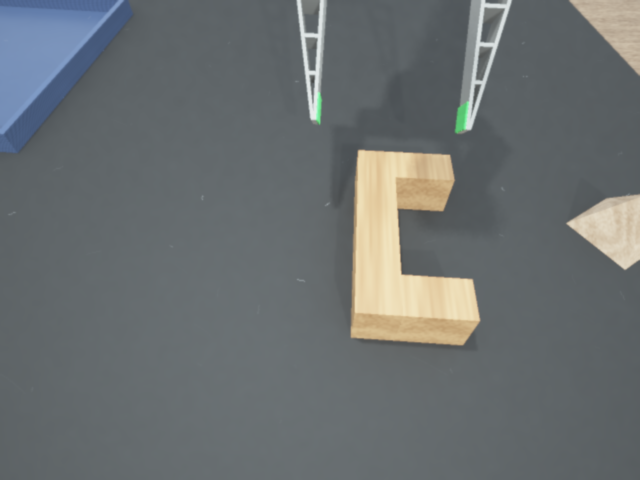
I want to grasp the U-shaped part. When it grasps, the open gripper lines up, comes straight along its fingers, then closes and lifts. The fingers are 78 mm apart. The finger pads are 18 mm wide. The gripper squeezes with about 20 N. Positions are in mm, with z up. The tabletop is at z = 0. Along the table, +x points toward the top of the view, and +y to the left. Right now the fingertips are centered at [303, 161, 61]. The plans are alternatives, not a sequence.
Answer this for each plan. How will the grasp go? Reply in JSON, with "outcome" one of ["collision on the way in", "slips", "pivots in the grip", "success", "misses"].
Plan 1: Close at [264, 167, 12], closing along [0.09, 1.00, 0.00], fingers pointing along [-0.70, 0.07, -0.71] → {"outcome": "success"}
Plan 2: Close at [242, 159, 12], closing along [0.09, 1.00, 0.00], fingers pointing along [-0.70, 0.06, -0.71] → {"outcome": "success"}
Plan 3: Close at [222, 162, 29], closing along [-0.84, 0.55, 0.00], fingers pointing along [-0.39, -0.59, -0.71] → {"outcome": "slips"}
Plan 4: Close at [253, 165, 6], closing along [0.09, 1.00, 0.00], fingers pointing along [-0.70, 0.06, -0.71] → {"outcome": "collision on the way in"}
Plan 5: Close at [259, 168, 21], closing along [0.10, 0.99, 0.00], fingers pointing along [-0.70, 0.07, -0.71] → {"outcome": "success"}
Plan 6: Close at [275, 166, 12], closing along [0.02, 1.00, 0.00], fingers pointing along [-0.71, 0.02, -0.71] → {"outcome": "collision on the way in"}
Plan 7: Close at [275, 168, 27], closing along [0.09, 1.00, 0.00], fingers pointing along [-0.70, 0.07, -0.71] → {"outcome": "success"}
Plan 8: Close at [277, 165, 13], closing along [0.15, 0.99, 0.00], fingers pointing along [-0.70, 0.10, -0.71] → {"outcome": "collision on the way in"}
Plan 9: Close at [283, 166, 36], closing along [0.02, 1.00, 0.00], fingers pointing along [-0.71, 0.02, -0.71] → {"outcome": "misses"}
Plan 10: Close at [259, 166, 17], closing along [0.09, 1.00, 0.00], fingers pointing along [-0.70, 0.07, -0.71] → {"outcome": "success"}
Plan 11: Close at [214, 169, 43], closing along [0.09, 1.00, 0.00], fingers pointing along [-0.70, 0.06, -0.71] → {"outcome": "misses"}
